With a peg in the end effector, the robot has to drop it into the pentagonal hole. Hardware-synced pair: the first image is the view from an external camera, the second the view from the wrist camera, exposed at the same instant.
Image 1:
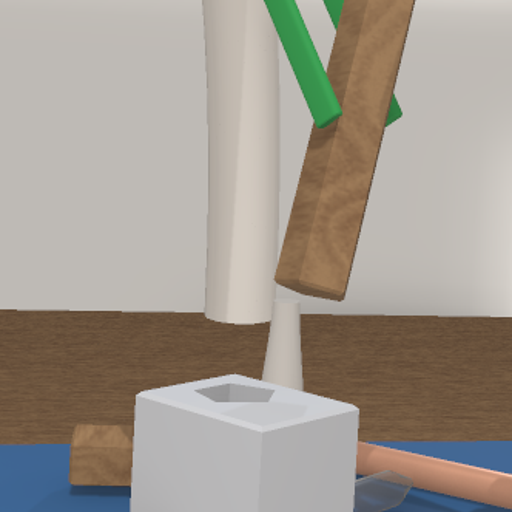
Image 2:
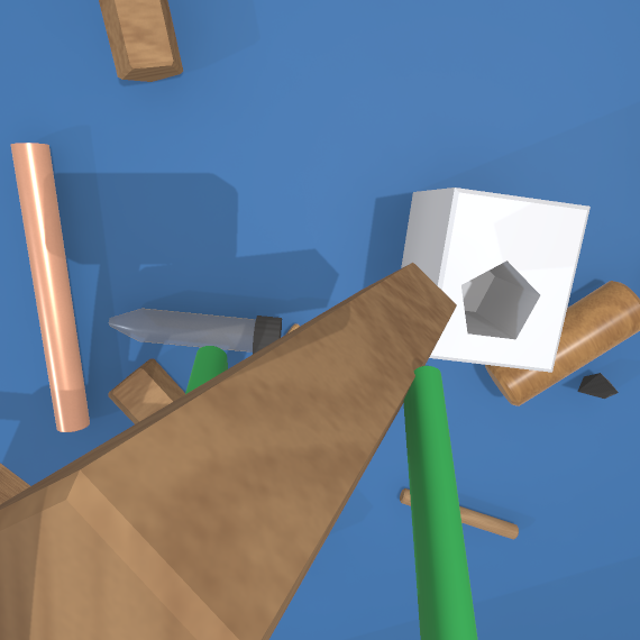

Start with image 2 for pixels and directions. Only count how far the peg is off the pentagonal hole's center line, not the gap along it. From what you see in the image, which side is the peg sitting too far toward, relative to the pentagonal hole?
The left
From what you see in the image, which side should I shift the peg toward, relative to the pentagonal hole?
The right
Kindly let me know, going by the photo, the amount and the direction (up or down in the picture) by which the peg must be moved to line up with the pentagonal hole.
Down, 3 mm
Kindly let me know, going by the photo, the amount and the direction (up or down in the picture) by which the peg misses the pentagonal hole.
Up, 3 mm
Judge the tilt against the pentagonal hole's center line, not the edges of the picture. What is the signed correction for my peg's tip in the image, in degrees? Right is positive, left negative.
-20.4°
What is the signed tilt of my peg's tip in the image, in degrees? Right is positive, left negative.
20.4°
